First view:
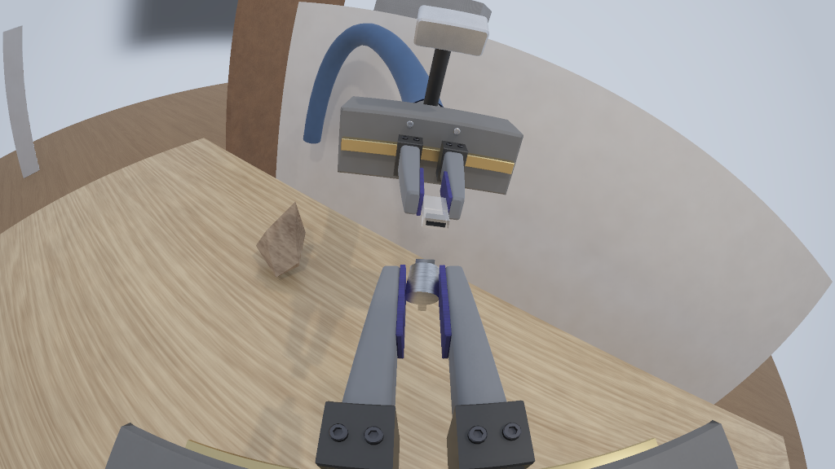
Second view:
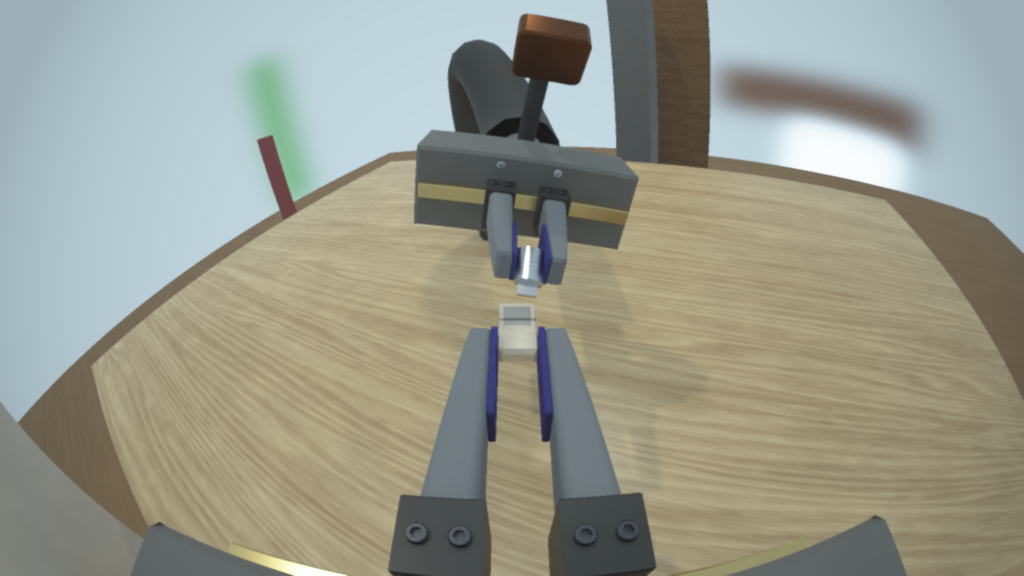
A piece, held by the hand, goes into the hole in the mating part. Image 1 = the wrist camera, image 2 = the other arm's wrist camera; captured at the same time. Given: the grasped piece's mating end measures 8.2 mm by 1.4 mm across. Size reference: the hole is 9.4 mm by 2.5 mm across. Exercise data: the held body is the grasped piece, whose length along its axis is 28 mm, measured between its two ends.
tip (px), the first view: [425, 260]
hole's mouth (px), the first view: [435, 224]
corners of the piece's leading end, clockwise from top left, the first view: [416, 258], [434, 259], [434, 262], [416, 261]
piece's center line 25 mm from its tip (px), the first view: [421, 293]
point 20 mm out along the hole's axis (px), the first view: [438, 250]
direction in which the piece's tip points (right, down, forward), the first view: [0.08, -0.41, 0.91]
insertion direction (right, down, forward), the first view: [0.00, -0.57, 0.82]
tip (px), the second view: [526, 295]
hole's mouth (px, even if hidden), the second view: [517, 309]
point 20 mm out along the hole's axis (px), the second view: [516, 278]
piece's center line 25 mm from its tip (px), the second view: [530, 256]
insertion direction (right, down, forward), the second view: [0.00, 0.57, -0.82]
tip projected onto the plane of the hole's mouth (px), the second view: [528, 325]
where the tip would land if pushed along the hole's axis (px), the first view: [424, 236]
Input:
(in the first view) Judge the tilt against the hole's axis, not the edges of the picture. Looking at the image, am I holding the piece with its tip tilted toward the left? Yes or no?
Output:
No
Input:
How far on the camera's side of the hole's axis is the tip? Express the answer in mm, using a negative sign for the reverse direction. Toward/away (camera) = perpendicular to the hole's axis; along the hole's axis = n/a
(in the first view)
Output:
-6.4
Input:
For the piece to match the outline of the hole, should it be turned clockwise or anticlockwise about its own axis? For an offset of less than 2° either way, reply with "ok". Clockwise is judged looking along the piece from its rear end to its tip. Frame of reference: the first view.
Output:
clockwise
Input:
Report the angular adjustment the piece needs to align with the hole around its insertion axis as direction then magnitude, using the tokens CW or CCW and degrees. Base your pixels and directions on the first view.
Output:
CW 8
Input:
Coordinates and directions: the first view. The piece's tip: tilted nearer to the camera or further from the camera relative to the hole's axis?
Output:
further
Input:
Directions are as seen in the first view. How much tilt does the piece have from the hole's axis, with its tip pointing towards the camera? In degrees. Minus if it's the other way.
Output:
-11
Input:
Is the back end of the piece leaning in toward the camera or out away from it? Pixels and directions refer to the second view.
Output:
toward
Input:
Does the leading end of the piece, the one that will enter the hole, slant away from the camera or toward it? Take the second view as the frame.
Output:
away
